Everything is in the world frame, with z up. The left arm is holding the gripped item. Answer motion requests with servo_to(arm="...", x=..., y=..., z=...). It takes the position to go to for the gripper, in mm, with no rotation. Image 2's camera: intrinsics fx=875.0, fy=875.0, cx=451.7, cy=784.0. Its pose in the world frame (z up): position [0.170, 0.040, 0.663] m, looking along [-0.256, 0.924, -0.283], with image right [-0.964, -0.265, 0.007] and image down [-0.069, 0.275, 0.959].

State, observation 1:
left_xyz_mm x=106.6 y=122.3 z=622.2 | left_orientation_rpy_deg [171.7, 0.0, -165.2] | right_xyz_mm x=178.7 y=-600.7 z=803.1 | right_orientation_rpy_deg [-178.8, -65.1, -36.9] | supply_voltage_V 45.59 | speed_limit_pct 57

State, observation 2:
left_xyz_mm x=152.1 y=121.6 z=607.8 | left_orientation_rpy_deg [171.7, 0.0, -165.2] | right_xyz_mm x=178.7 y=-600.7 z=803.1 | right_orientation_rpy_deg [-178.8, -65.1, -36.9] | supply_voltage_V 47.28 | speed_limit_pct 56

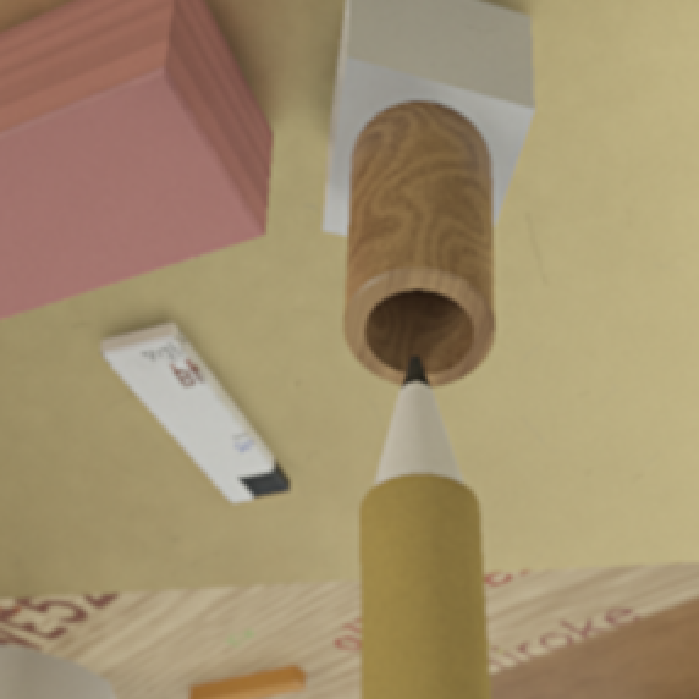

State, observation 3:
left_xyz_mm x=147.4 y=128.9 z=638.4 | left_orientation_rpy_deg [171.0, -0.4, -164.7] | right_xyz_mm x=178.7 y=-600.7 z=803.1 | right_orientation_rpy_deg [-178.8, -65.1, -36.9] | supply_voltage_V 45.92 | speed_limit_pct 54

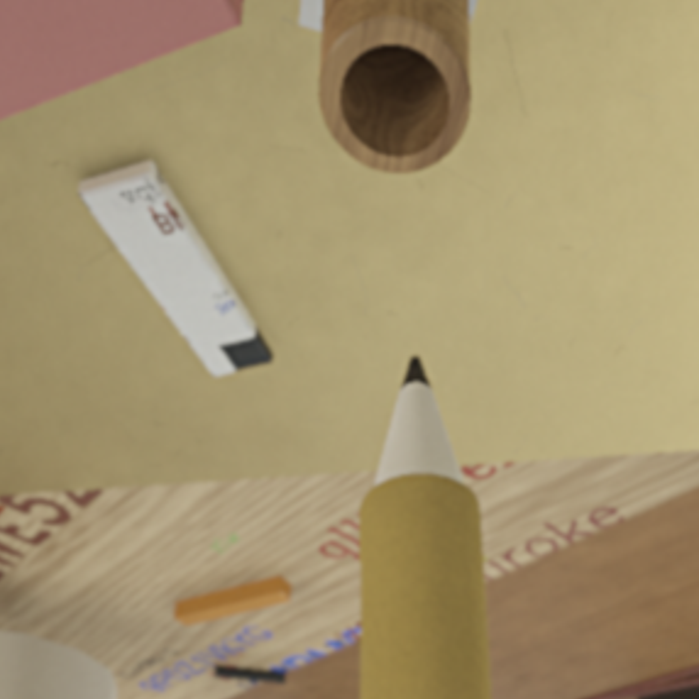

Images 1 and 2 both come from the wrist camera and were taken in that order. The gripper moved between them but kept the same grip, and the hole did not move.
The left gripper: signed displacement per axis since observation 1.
x=40.8 y=6.6 z=16.2
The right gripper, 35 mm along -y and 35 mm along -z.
servo_to(arm="right", x=178.7, y=-635.7, z=768.1)
